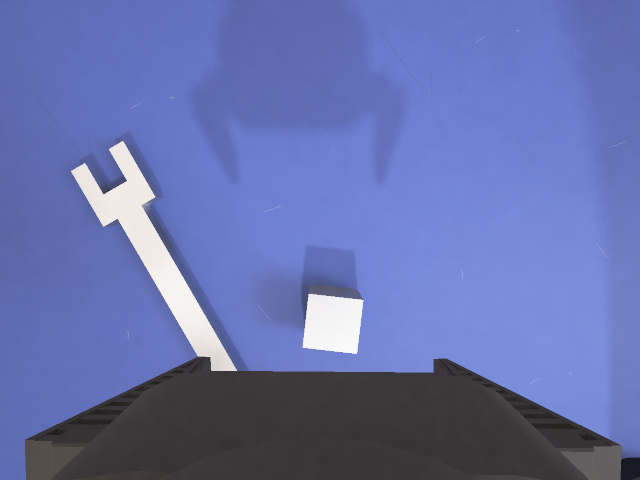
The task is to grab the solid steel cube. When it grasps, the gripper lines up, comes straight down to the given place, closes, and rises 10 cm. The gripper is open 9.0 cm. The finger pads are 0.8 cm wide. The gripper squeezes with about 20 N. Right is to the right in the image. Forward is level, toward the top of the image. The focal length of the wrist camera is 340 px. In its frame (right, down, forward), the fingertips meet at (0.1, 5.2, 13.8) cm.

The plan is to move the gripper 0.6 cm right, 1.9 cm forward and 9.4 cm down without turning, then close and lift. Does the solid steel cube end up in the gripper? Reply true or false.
false

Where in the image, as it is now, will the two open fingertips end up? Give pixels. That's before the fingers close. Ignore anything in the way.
(265, 281) and (398, 282)

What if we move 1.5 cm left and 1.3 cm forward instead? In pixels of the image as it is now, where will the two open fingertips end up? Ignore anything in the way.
(172, 333) and (395, 335)

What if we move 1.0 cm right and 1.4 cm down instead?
(243, 352) and (444, 354)

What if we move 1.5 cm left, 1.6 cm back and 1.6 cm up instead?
(155, 428) and (405, 430)

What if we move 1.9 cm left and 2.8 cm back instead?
(166, 432) and (386, 434)

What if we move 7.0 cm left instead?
(39, 365) and (259, 367)

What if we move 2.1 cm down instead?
(225, 347) and (418, 348)

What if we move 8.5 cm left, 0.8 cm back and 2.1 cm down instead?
(45, 363) and (236, 364)
